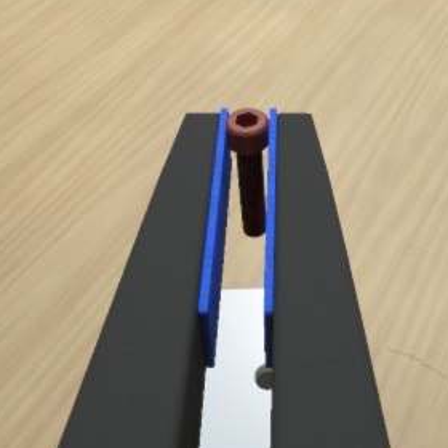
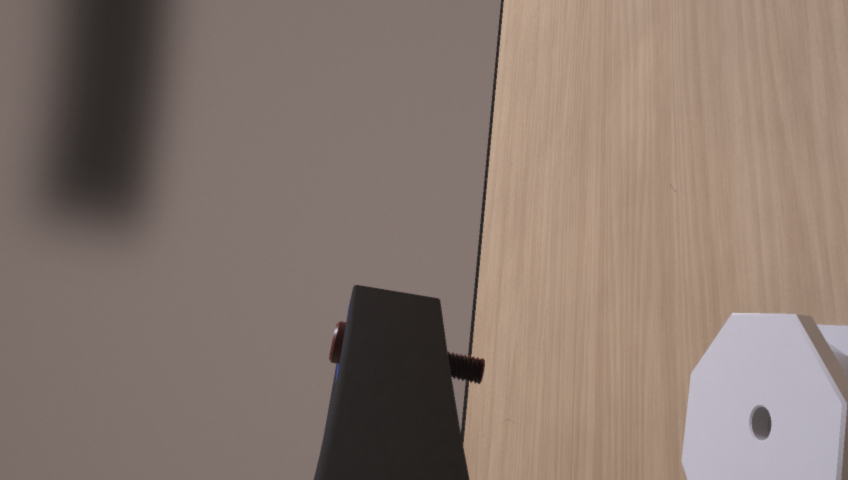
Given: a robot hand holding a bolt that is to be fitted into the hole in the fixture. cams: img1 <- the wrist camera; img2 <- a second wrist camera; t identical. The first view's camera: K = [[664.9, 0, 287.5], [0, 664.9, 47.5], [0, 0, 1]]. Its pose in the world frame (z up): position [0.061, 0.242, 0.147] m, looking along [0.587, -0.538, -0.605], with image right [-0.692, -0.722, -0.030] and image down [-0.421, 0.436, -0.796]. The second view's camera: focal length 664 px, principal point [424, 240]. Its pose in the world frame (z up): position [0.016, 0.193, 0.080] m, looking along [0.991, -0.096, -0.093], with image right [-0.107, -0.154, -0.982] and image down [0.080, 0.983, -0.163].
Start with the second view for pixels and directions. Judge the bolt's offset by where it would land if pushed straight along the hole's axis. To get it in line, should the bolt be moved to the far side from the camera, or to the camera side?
To the camera side, 1.3 mm.
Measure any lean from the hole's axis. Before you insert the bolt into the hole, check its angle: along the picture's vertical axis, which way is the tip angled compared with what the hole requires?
Down
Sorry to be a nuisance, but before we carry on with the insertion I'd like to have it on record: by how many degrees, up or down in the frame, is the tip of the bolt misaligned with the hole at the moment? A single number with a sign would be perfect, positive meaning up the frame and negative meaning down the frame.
-3°
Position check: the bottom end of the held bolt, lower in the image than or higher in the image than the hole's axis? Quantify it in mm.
Higher, 1.6 mm
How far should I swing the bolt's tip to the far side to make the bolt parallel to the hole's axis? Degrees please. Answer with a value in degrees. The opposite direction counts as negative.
2
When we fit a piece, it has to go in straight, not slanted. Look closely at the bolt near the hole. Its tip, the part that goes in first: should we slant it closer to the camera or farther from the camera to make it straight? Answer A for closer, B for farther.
B
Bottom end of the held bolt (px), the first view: [254, 228]
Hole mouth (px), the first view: [267, 376]
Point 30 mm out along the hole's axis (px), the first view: [258, 288]
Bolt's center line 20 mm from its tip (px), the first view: [247, 133]
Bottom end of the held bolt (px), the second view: [481, 371]
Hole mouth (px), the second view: [759, 423]
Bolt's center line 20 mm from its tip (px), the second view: [350, 344]
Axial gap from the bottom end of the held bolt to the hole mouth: 43.5 mm
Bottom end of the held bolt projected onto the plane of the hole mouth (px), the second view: [755, 412]
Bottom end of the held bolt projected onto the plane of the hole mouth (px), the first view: [267, 366]
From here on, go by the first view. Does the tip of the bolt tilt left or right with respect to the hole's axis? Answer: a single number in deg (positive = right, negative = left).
-1
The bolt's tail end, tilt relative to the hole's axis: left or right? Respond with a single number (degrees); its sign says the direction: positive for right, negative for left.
1
